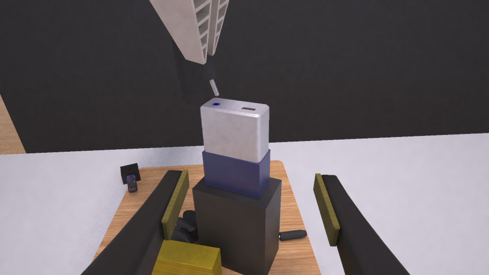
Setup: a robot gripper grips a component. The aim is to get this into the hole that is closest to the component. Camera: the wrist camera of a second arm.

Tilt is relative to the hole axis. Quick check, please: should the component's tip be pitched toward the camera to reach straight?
Yes

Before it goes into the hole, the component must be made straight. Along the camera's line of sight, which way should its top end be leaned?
Away from the camera

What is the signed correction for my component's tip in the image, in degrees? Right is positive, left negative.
-16°

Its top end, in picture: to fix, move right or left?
right

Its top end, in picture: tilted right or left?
left

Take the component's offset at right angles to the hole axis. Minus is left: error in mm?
1.7 mm

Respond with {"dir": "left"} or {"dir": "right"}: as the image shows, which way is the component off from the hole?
{"dir": "right"}

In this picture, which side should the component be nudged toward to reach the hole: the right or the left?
It should be nudged toward the left.
